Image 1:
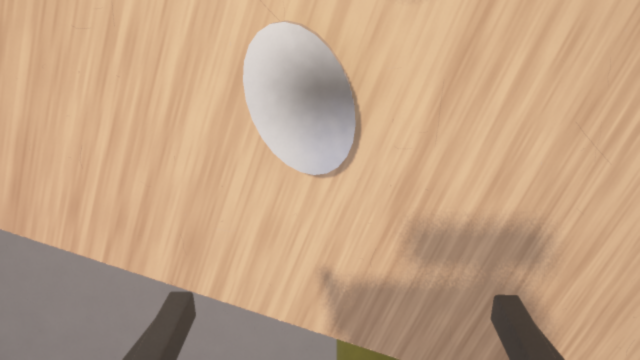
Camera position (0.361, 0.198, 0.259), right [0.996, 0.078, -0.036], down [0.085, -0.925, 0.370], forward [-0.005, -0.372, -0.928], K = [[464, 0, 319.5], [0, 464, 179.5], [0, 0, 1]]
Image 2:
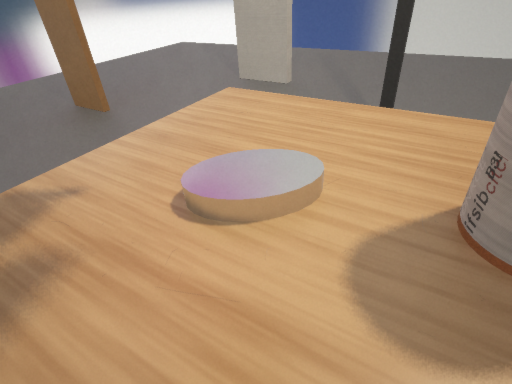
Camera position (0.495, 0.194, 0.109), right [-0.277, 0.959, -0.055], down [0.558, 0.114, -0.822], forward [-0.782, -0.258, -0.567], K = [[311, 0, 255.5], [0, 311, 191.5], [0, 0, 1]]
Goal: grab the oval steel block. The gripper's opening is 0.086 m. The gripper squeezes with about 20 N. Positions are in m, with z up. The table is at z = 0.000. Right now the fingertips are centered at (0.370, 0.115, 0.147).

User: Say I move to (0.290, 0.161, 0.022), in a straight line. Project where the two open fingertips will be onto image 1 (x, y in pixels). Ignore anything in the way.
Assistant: (107, 62) and (276, 60)

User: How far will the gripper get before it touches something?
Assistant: All the way
